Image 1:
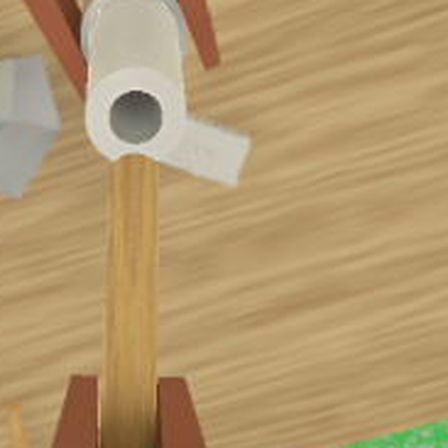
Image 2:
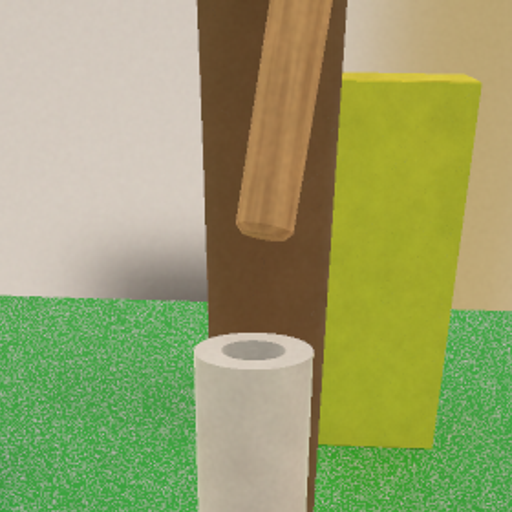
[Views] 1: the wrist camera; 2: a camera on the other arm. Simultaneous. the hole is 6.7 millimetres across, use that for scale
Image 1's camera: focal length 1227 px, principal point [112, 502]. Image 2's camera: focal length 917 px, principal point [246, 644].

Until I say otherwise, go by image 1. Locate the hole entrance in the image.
[135, 117]

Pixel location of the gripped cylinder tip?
[135, 167]

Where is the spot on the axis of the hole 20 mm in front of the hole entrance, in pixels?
[137, 185]

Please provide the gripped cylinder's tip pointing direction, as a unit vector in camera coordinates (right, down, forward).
[0.03, -0.86, 0.51]

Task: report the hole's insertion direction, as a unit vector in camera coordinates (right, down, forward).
[0.01, -0.61, 0.79]

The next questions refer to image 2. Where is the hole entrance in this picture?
[253, 350]

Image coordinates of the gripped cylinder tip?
[263, 236]

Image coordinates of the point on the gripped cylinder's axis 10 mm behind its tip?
[281, 123]

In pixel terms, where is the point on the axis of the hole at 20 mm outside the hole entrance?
[255, 127]

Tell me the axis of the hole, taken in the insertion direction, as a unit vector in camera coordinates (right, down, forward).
[0.00, 0.82, 0.57]

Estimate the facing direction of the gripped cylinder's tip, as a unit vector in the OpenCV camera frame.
[-0.17, 0.95, 0.27]

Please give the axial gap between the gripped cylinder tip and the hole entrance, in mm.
11

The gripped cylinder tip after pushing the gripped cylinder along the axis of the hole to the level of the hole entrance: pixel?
[261, 345]

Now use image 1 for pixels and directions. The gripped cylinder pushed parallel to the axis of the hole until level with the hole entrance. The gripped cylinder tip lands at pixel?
[134, 133]

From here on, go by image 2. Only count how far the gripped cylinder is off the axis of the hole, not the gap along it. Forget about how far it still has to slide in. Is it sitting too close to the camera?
No

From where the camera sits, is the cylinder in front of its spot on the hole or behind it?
behind

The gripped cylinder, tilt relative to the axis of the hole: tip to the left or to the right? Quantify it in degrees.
9 degrees left

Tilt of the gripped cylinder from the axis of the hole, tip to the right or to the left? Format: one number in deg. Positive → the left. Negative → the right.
9

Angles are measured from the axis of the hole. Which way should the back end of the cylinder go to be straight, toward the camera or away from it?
Toward the camera, by 19°.

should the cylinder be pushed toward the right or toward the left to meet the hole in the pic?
toward the left
